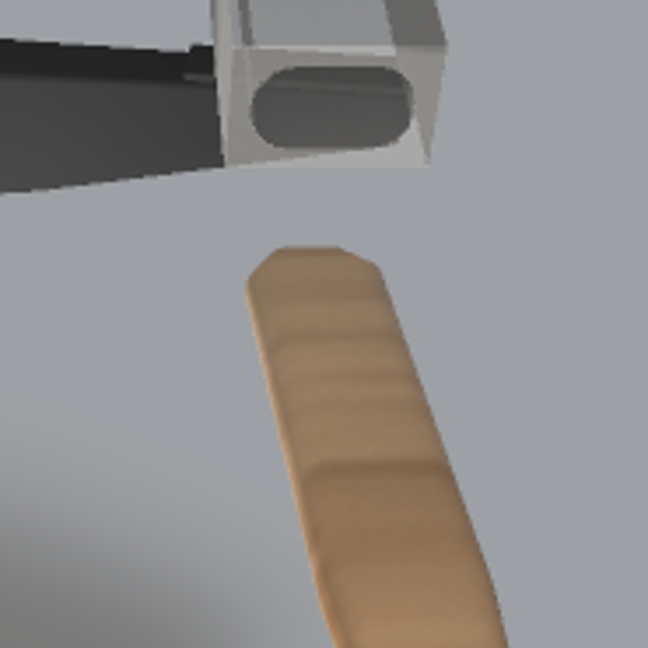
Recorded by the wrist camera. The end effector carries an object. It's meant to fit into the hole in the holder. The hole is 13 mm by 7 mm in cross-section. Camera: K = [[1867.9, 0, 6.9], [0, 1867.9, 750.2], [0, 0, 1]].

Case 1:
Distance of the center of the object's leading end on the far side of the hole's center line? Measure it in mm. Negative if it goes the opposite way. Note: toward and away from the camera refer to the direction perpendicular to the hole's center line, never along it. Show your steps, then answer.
Leading end at (306, 263), hole at (333, 108)
Gap along the axis ≈ 8.8 mm
Pushed straight in, it lands at (298, 205)
Its miss has a component of 87.3 px to the far side
Scale that way ≈ 11.14 px/mm
Offset = 87.3 / 11.14 = 7.8 mm
=> 7.8
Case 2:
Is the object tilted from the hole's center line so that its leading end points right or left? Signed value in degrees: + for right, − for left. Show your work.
Leading end at (306, 263)
30 mm back along its center line: (370, 474)
If it were straight, that would be at (340, 503)
The difference has a component of 33.8 px right
At about 15.02 px/mm, that's 33.8 / 15.02 = 2.3 mm
Its back end leans asin(2.3 / 30) = 4° that way, so its leading end points left
=> -4
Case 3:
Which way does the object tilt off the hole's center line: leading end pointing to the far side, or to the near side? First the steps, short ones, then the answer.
Leading end at (306, 263)
30 mm back along its center line: (370, 474)
If it were straight, that would be at (340, 503)
The difference has a component of 21.9 px to the near side
At about 11.44 px/mm, that's 21.9 / 11.44 = 1.9 mm
Its back end leans asin(1.9 / 30) = 4° that way, so its leading end points to the far side
=> Far side
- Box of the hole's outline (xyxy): [251, 66, 415, 149]
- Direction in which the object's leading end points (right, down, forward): [-0.02, -0.67, 0.74]
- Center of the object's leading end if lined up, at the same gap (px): (343, 164)
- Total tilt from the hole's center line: 6 deg
